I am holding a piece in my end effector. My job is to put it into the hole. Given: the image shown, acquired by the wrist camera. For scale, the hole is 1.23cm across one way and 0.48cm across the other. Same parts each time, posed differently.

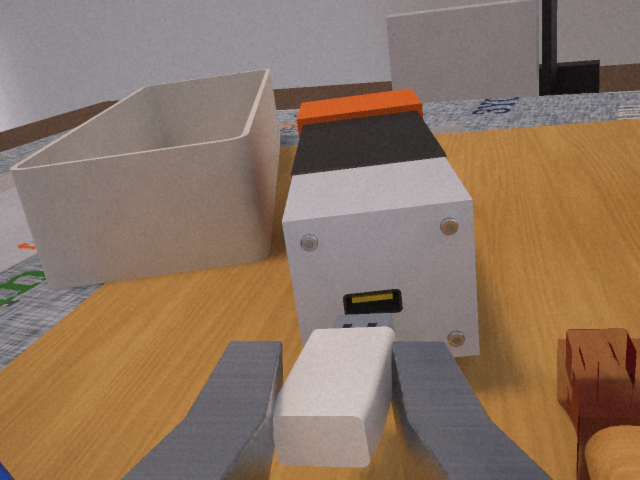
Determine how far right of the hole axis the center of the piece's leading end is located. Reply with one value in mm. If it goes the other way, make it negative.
-2.0

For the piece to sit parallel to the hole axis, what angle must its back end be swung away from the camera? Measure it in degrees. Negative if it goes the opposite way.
+4

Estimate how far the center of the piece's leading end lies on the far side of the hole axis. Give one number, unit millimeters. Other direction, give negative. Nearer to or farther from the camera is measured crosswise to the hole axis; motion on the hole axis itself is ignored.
-1.7

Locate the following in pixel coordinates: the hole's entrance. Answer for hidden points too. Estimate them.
[372, 303]

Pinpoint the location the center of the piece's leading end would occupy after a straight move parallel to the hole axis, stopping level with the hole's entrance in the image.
[363, 297]

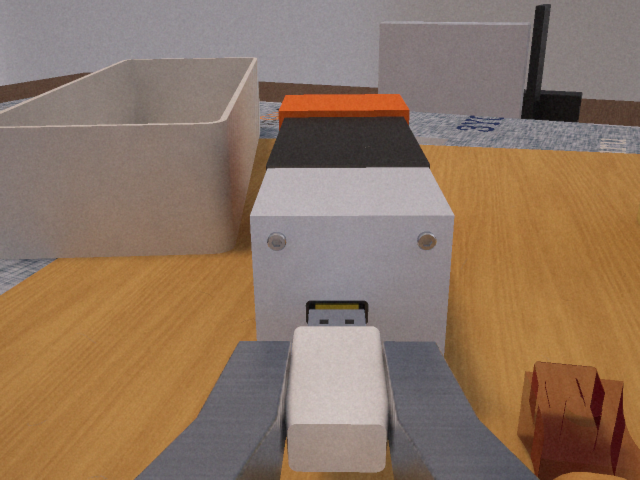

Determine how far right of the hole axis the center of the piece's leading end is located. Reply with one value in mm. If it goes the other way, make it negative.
-0.1

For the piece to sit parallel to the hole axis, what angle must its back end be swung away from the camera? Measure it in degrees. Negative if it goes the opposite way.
0

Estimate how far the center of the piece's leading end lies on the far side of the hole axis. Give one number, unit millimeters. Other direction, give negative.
-0.1

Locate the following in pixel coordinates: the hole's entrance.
[337, 312]

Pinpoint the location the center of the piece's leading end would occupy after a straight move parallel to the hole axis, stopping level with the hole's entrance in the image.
[336, 312]

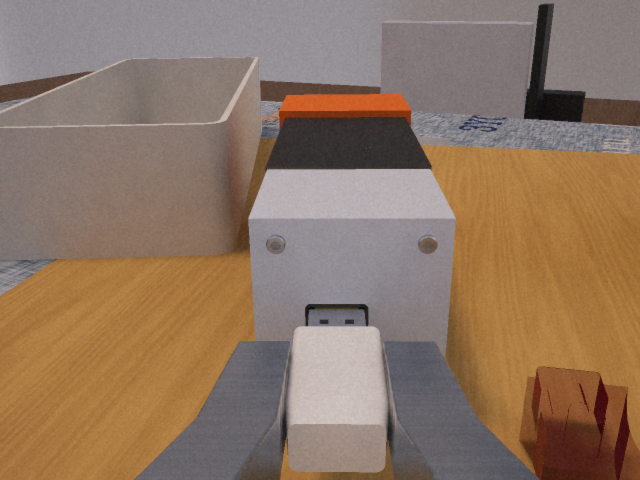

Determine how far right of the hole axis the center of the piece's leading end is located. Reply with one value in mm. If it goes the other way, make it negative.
0.0

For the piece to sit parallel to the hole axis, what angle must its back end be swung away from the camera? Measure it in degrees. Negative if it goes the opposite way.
0

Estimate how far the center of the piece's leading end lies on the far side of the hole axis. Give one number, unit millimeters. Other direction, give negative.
0.0

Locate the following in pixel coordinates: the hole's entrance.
[336, 316]

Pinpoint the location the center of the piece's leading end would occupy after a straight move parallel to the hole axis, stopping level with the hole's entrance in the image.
[336, 316]

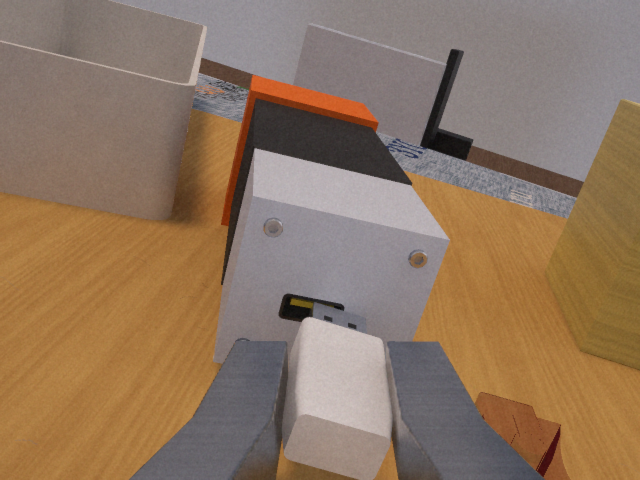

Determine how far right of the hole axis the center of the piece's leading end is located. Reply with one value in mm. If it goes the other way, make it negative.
+5.1

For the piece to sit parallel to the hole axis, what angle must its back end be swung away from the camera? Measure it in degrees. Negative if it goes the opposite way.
+2

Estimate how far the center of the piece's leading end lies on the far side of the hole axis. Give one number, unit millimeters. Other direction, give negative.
+2.3

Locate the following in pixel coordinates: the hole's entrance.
[311, 311]

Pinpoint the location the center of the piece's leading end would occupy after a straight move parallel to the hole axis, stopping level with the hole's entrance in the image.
[336, 316]

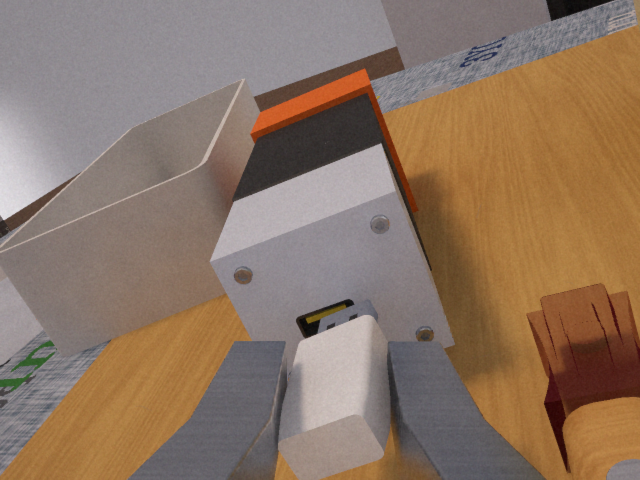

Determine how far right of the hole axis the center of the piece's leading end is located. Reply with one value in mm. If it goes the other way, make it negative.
+4.7

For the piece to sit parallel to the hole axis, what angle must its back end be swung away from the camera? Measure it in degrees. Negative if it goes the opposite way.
+1

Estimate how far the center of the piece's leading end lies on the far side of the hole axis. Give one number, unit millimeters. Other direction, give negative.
-2.5

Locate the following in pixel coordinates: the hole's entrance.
[327, 319]

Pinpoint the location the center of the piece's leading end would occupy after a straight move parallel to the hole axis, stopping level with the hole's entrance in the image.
[348, 309]

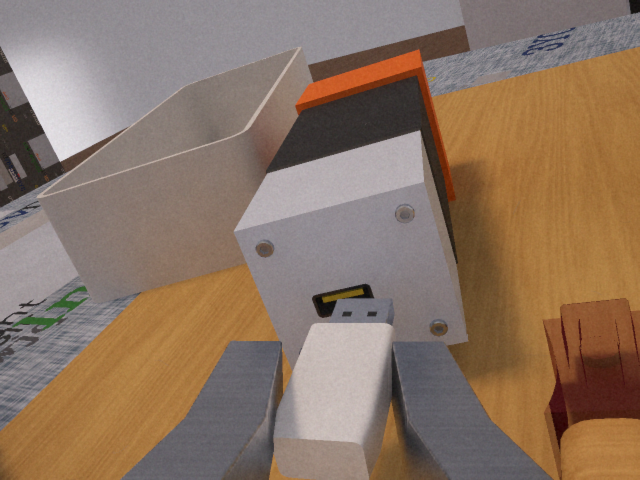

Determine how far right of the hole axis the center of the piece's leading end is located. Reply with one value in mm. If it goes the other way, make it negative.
+5.0

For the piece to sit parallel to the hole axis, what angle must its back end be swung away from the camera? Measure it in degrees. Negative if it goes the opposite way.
-6

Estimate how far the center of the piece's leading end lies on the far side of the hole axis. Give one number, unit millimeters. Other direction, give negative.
-3.1

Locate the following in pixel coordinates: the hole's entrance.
[343, 301]

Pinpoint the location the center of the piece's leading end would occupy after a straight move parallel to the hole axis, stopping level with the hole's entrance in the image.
[367, 292]
